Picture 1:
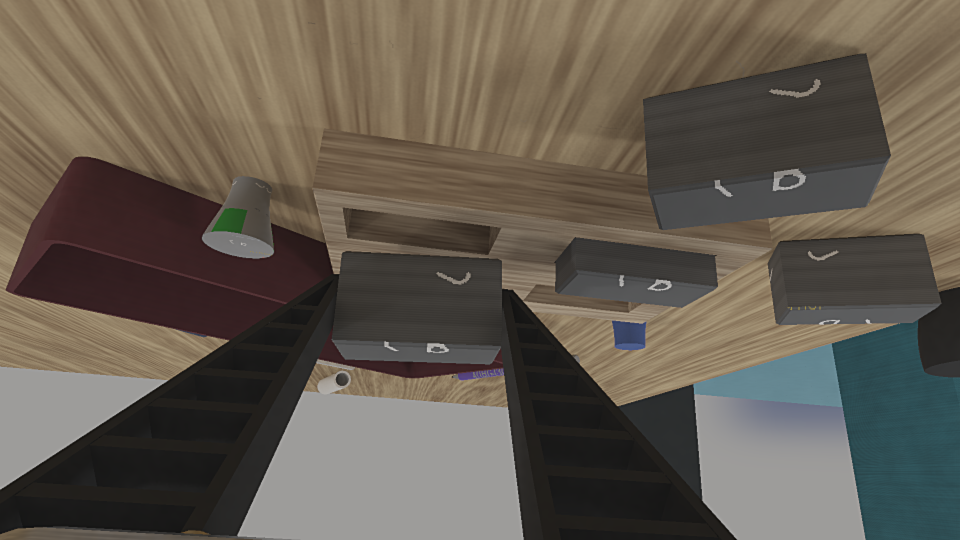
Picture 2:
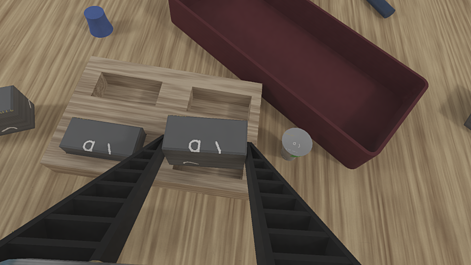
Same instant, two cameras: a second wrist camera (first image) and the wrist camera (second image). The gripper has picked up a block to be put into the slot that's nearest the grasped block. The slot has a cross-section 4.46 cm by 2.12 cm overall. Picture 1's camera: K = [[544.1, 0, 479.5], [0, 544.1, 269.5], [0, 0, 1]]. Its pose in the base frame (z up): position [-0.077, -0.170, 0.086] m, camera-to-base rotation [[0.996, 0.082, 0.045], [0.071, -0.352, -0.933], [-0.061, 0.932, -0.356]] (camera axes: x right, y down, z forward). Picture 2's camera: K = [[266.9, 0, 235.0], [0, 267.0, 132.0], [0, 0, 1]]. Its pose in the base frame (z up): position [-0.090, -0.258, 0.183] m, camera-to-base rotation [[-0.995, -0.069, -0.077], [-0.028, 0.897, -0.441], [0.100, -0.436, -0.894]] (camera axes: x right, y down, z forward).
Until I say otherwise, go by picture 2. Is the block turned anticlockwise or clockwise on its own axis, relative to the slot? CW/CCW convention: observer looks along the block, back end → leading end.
Anticlockwise
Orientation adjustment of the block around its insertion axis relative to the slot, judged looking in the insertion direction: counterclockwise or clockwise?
clockwise
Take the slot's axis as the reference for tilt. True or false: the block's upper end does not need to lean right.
false
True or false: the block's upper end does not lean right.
true
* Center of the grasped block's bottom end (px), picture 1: (423, 267)
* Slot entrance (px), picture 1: (421, 233)
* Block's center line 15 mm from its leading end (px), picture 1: (420, 316)
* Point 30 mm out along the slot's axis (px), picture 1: (410, 331)
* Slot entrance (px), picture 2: (210, 158)
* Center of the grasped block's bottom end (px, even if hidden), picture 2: (207, 151)
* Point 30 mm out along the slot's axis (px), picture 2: (211, 139)
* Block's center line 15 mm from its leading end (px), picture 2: (206, 142)
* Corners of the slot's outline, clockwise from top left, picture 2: (179, 138), (245, 149), (242, 179), (172, 169)
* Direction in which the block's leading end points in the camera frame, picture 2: [-0.06, 0.43, 0.90]
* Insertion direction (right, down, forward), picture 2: [-0.10, 0.44, 0.89]
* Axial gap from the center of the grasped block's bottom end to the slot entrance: 10.5 mm
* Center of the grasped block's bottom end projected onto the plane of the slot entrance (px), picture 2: (207, 157)
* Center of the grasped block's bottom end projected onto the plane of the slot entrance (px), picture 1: (426, 234)
